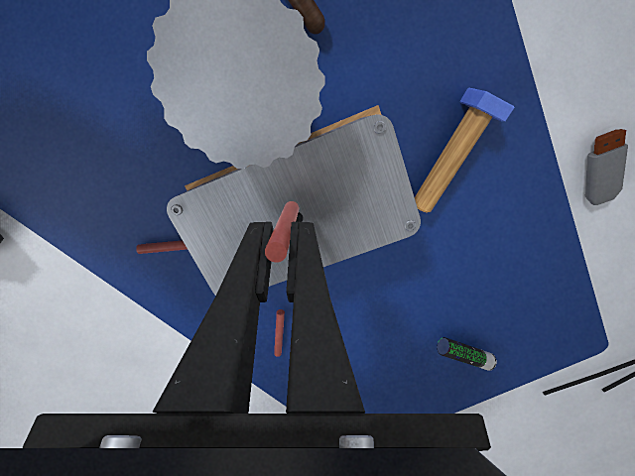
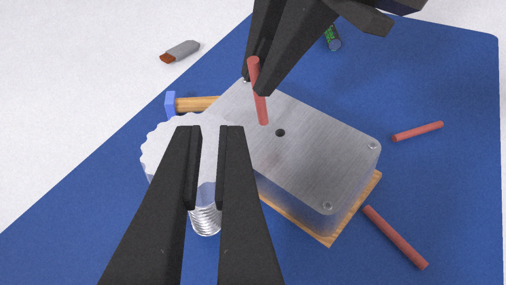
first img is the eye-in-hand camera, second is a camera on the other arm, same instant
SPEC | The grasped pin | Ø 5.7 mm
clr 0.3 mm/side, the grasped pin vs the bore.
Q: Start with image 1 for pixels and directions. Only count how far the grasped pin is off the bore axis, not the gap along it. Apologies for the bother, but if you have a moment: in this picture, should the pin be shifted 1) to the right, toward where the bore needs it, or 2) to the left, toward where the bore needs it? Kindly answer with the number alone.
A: 1
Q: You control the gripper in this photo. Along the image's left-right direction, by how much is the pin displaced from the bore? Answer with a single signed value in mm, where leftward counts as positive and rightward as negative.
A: +3 mm
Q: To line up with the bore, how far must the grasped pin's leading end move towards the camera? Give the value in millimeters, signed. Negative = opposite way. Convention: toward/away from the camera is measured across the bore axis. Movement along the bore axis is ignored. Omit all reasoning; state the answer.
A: -9
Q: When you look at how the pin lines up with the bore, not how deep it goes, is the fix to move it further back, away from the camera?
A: Yes
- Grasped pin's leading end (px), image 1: x=291, y=208
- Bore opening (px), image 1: x=296, y=218
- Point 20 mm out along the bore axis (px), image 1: x=292, y=232
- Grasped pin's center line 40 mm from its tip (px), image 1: x=278, y=245
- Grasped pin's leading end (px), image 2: x=263, y=121
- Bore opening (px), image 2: x=280, y=132
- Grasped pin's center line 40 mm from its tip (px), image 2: x=254, y=67
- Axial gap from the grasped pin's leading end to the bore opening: 18 mm
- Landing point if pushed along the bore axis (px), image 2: x=266, y=139
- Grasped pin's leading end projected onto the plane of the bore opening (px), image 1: x=295, y=198
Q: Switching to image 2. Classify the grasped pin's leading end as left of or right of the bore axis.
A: Left
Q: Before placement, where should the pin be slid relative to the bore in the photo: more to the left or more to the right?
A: It should be slid more to the right.
